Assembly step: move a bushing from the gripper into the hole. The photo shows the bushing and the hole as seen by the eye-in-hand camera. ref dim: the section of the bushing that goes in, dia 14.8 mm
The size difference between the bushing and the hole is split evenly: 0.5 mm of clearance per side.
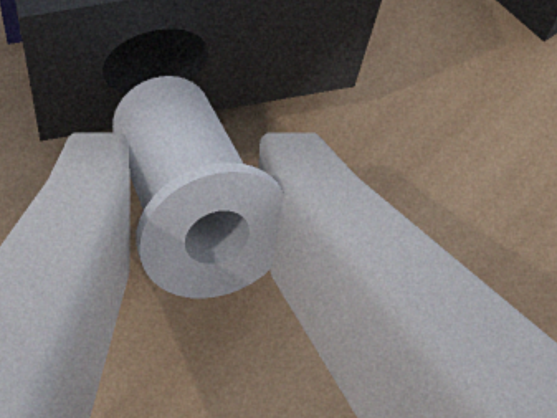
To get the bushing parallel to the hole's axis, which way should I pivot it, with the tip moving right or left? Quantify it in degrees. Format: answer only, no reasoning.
6° right

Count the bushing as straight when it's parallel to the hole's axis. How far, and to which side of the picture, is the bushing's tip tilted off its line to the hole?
6° to the left

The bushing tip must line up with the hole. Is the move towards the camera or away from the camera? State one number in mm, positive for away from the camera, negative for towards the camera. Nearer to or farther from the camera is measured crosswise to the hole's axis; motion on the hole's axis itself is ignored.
-7

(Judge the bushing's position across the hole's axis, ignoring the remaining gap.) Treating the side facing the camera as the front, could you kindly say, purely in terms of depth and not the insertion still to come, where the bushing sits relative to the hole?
Behind it

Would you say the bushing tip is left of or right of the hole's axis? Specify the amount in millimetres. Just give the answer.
1 mm left

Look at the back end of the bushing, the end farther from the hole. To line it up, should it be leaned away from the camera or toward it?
Away

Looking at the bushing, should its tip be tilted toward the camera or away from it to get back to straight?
toward

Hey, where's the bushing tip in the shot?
(161, 119)

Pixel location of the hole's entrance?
(155, 63)

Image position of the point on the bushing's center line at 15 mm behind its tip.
(188, 177)

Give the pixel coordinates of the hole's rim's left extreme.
(103, 77)

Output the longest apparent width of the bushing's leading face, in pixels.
100

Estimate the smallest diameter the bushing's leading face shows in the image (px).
81

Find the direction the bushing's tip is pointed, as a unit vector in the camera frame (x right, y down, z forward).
[-0.20, -0.55, 0.81]

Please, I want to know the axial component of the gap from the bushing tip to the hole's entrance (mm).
6

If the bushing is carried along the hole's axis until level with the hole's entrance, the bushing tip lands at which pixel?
(153, 89)

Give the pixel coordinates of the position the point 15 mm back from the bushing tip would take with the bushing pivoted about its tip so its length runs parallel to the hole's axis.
(183, 207)

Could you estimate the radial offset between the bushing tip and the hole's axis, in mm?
7
